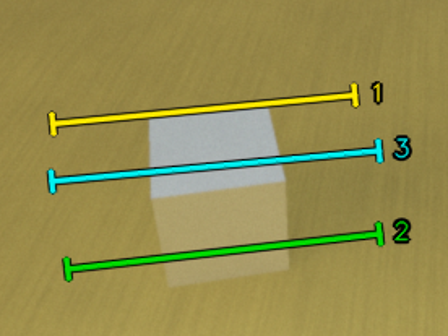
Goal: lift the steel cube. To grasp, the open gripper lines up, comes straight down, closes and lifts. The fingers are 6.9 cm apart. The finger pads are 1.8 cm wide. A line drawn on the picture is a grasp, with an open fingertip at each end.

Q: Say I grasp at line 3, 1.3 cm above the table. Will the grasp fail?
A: No
